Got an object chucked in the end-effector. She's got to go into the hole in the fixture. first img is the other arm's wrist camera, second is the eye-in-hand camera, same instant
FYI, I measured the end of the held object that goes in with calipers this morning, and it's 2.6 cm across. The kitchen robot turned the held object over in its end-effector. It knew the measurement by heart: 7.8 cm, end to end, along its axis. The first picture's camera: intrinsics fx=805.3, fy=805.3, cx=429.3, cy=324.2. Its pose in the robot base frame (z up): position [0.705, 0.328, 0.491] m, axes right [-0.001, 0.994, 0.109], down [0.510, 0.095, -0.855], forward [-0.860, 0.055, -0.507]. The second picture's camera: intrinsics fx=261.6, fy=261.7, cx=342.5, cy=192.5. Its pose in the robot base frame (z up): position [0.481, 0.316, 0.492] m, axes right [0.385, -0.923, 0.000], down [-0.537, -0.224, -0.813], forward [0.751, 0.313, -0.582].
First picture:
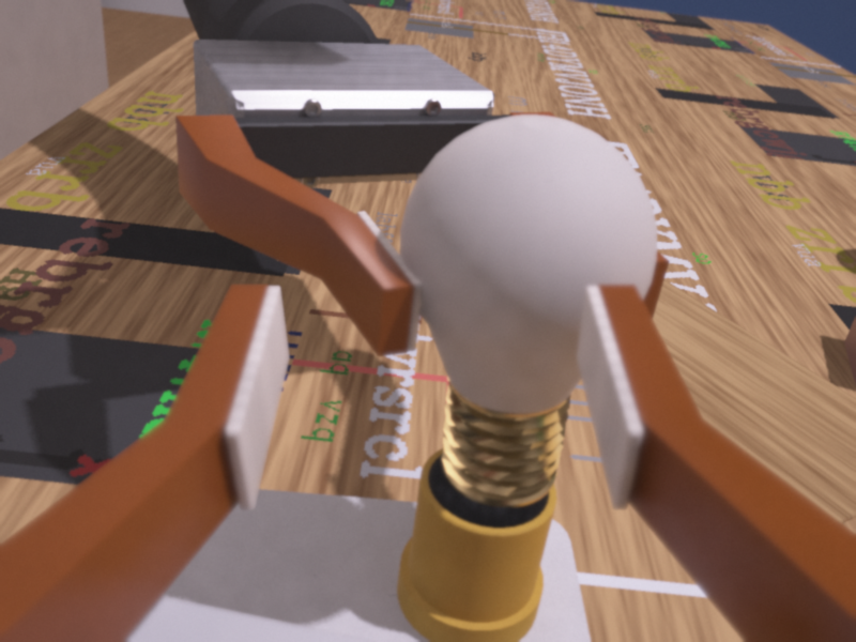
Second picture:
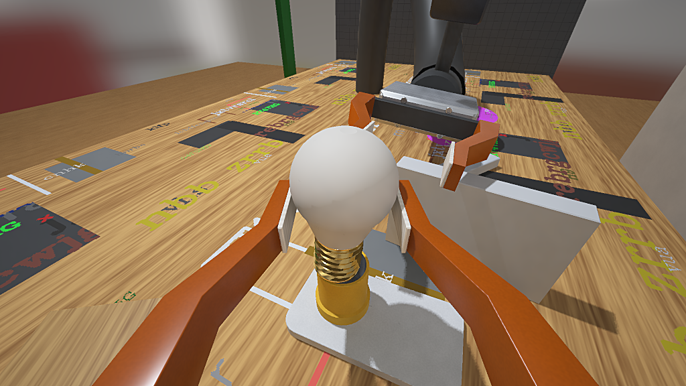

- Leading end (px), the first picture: (499, 468)
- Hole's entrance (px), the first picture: (488, 483)
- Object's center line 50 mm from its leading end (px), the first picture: (523, 270)
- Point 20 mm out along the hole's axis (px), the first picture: (502, 410)
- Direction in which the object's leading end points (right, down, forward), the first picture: [-0.04, 0.84, 0.53]
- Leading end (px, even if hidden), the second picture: (336, 264)
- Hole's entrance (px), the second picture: (342, 263)
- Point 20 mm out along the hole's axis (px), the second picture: (342, 238)
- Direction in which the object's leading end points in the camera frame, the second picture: [-0.07, 0.81, 0.58]
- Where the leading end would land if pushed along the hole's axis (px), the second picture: (336, 266)
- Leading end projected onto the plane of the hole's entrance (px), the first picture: (497, 475)
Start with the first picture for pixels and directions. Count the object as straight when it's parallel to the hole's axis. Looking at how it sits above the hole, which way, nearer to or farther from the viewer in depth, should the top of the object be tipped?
Away from the viewer
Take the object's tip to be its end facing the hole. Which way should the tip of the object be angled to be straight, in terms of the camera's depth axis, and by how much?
Toward the camera, 2.3°
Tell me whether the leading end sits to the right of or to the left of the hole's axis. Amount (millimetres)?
Right, 1.6 mm
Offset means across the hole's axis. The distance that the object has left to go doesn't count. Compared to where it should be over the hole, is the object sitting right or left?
right
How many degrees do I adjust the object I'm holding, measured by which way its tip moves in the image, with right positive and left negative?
-3.3°
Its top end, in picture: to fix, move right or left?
right
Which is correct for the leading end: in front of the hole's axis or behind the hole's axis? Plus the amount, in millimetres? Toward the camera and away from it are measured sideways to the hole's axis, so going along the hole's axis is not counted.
Behind, 3.5 mm
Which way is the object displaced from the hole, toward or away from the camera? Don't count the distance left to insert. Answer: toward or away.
away
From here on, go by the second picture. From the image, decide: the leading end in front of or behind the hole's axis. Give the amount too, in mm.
In front, 1.9 mm
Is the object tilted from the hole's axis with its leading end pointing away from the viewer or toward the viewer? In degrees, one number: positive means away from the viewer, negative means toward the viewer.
0.1
